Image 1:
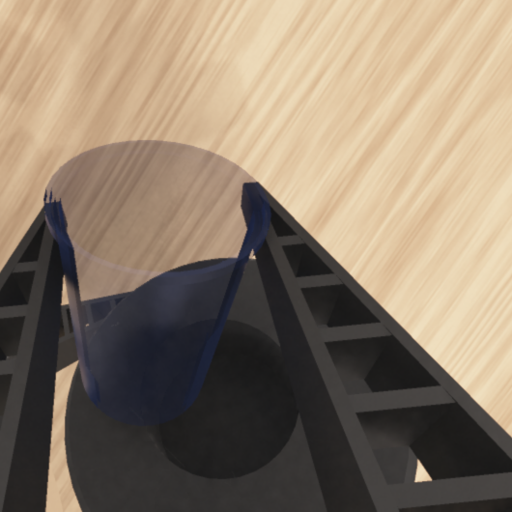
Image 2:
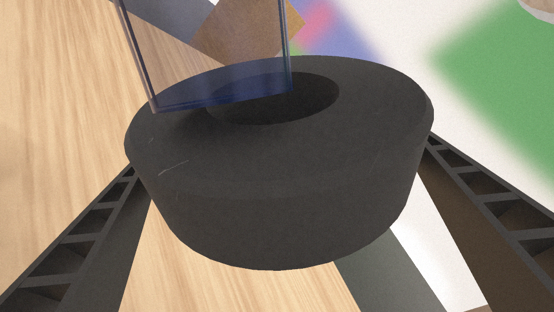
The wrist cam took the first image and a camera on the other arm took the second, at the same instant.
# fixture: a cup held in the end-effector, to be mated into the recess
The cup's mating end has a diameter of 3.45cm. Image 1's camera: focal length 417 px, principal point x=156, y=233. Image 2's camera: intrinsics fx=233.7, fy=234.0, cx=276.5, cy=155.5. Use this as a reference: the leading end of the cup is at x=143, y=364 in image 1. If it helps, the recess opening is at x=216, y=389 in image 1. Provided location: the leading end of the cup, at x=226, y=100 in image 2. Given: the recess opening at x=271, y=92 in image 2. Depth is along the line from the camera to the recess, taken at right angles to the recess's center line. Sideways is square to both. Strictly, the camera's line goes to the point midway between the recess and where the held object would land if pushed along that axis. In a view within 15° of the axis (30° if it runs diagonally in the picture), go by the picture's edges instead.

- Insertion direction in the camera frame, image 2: [0.10, 0.80, 0.59]
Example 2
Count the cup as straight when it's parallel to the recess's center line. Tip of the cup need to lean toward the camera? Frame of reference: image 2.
No
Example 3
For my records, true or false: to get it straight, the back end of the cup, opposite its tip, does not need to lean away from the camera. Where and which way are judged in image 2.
True
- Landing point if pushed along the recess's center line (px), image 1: x=148, y=372
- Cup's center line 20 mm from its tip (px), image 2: x=207, y=12
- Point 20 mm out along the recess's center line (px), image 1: x=205, y=357
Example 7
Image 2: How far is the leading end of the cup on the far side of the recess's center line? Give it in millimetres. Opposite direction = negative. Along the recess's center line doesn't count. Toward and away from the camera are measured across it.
-15
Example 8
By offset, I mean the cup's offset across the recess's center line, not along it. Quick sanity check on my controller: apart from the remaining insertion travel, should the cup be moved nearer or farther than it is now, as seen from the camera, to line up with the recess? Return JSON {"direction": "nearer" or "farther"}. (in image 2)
{"direction": "farther"}
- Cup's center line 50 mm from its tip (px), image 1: x=155, y=229
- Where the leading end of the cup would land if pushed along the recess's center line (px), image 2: x=230, y=120
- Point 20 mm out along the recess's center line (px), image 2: x=263, y=23
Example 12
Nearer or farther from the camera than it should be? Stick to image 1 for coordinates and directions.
farther
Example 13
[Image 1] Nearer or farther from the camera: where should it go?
nearer
